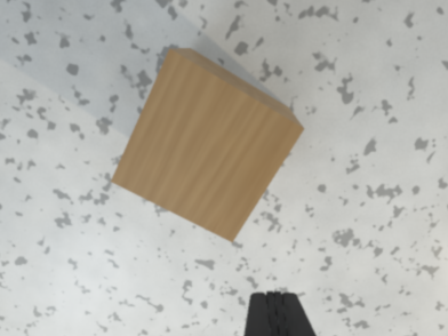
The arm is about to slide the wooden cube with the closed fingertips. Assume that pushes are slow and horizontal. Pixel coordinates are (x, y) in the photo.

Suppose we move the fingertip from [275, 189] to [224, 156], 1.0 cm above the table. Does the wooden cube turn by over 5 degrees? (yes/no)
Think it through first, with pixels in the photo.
In the photo, it goes mostly left.
The center of mass is at [210, 139]. Projected to the push's height, it's at [213, 131].
The push's line passes below the center of mass.
Pushing left, below the center of mass, turns it clockwise.
Answer: yes
